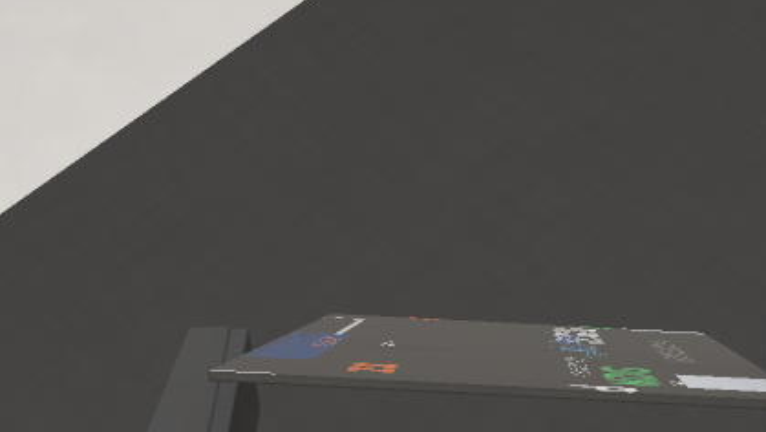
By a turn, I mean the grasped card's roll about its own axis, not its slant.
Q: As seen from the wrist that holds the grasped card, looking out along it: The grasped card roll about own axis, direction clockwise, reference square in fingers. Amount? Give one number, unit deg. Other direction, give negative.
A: 5
